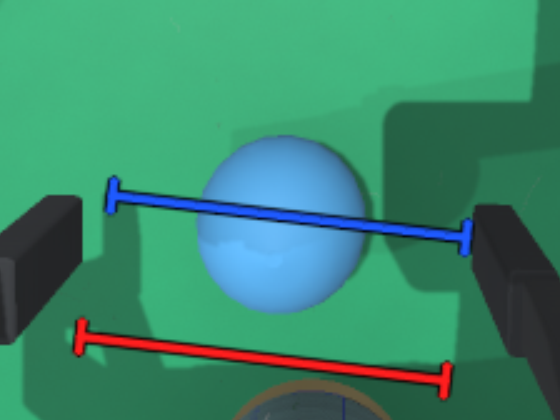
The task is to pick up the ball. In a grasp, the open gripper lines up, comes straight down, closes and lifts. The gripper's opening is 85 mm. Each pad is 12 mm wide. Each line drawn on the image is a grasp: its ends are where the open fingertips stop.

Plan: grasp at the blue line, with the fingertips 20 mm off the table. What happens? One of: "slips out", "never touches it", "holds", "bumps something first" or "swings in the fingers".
holds
